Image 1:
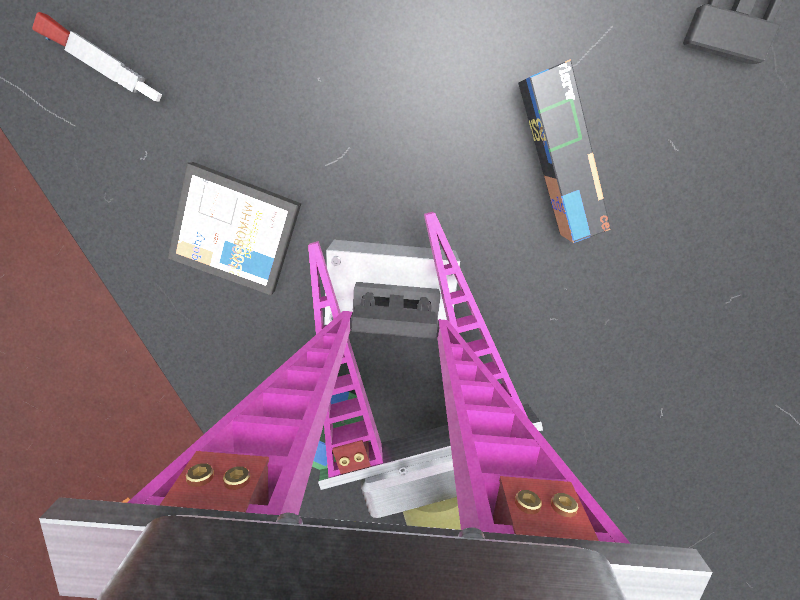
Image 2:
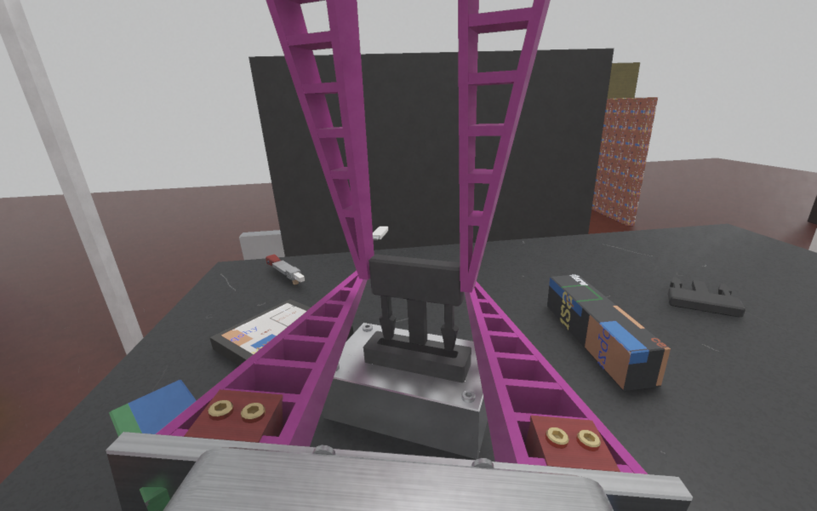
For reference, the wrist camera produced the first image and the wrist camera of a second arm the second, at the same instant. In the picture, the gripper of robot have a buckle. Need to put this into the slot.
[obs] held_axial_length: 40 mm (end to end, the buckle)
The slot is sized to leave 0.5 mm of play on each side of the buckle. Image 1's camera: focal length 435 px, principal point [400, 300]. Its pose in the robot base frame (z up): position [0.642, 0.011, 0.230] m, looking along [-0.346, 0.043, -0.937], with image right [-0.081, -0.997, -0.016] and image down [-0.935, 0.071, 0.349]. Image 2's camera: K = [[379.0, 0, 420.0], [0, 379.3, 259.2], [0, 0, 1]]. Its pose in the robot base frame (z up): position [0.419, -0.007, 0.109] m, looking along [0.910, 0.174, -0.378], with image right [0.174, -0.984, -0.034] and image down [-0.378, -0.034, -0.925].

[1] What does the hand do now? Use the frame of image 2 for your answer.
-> Move the buckle 1 mm left and 3 mm toward the camera. Then guide it straight in.
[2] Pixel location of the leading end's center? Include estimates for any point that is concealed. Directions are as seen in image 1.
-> [396, 298]
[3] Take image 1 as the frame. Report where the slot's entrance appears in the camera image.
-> [396, 302]
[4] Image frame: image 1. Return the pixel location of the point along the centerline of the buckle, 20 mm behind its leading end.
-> [395, 312]
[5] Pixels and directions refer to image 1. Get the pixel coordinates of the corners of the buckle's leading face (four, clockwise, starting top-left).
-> [366, 292], [427, 297], [426, 304], [365, 299]
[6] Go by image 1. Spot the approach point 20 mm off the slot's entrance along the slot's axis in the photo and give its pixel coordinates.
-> [395, 316]
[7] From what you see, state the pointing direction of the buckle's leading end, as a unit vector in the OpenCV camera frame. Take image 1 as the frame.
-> [0.02, -0.35, 0.94]
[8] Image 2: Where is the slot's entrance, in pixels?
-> [416, 347]
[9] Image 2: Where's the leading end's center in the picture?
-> [418, 342]
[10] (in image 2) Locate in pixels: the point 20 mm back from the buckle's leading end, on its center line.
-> [416, 303]
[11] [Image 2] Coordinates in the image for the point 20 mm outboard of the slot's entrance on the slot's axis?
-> [414, 308]
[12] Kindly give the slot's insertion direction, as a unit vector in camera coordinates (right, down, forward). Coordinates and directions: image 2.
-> [0.03, 0.93, 0.38]
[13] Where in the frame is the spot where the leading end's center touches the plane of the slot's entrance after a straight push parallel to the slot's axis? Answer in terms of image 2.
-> [418, 343]
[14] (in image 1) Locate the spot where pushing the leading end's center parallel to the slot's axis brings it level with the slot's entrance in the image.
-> [396, 297]
